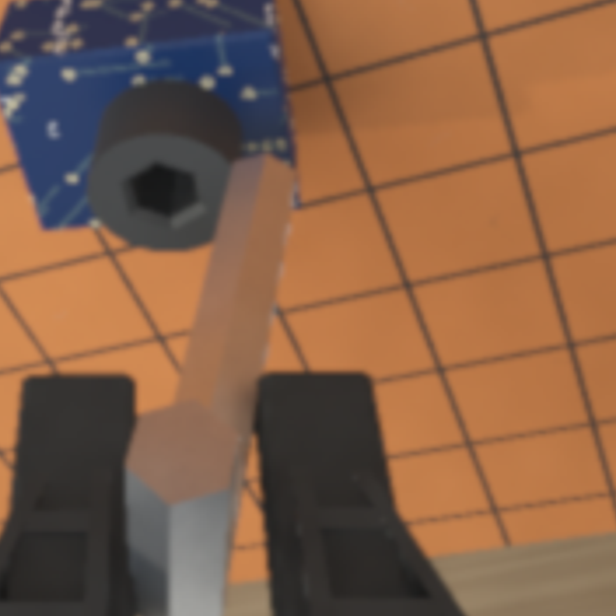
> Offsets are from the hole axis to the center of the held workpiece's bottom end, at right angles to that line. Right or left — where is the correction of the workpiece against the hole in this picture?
Left
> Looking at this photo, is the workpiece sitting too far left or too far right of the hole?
It's sitting too far right.
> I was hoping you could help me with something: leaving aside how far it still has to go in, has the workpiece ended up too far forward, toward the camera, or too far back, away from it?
forward
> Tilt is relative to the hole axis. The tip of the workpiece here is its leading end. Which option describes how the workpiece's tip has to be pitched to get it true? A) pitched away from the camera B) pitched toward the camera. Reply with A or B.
A
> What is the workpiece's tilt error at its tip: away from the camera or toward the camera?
The tip is off by 2° toward the camera.
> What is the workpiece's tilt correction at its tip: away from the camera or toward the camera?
The tip needs 2° away from the camera.
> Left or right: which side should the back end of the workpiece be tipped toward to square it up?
Right
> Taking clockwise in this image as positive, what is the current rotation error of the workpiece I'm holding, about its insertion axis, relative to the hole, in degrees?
+11°
